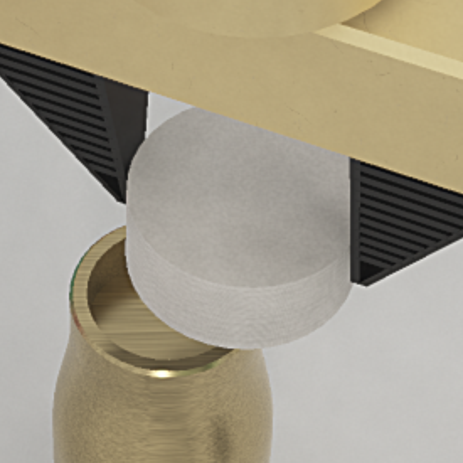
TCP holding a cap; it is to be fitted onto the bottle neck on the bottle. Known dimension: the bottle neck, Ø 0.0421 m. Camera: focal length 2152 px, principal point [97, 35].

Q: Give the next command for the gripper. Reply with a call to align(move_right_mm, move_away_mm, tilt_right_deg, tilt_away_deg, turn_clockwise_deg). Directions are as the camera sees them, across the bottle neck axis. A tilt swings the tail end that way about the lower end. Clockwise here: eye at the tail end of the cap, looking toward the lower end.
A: align(-15.3, 4.8, 0, 0, 0)
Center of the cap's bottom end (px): [241, 253]
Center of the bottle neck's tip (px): [166, 292]
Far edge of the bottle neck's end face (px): [171, 219]
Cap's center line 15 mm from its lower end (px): [244, 208]
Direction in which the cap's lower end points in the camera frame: [0.00, 0.68, 0.74]
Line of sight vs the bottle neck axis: 36°
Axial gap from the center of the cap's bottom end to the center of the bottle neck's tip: 21.9 mm
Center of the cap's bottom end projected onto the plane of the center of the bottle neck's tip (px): [236, 315]
